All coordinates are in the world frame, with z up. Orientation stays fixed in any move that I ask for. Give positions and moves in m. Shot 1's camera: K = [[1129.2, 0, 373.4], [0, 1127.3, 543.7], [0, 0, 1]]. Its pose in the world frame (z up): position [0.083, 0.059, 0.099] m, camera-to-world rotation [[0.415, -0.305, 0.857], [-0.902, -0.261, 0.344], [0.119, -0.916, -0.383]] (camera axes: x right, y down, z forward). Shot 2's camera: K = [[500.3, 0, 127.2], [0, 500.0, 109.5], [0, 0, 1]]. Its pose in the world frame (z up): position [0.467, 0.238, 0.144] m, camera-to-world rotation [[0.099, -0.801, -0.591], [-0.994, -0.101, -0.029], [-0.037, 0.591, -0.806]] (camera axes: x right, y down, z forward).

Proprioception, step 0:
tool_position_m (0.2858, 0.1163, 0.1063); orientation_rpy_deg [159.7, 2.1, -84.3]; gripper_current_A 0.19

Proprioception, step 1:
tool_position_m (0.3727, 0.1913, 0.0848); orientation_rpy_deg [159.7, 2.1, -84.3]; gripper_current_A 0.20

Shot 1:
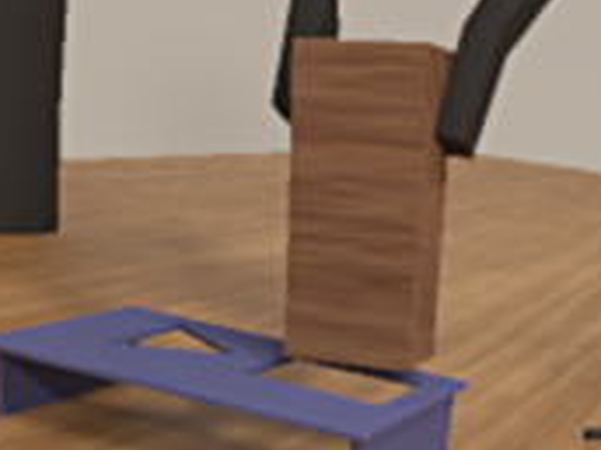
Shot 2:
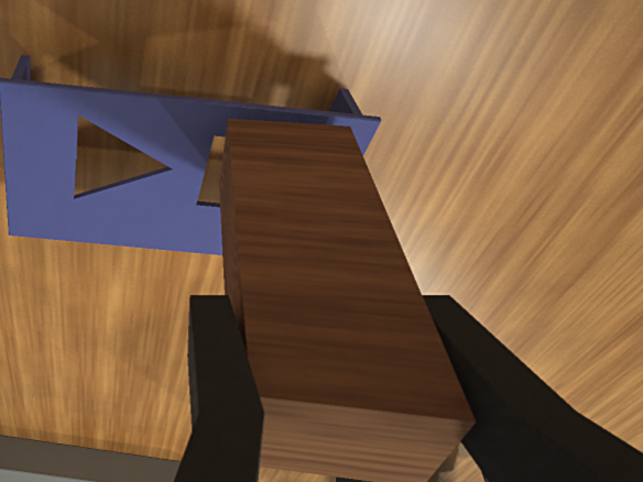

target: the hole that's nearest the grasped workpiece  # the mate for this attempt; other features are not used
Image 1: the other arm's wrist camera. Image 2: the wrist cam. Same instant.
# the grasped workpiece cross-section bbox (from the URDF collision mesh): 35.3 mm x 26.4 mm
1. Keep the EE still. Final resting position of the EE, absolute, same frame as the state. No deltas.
(0.3727, 0.1913, 0.0848)
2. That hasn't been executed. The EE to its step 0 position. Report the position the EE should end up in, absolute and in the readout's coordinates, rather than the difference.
(0.2858, 0.1163, 0.1063)
